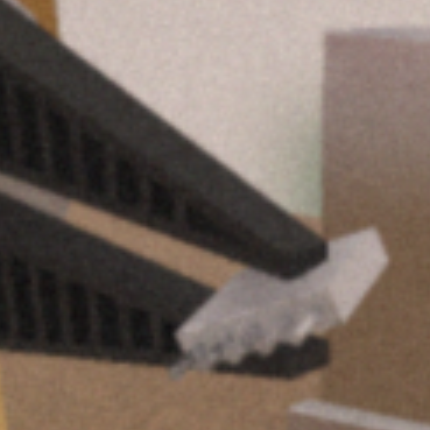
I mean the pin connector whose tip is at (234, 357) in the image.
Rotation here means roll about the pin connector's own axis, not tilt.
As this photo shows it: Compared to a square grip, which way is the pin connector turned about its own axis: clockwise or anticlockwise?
Anticlockwise
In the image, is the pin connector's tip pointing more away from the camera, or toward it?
Toward
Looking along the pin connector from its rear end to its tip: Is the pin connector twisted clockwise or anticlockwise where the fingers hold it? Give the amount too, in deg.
Clockwise, 24 degrees
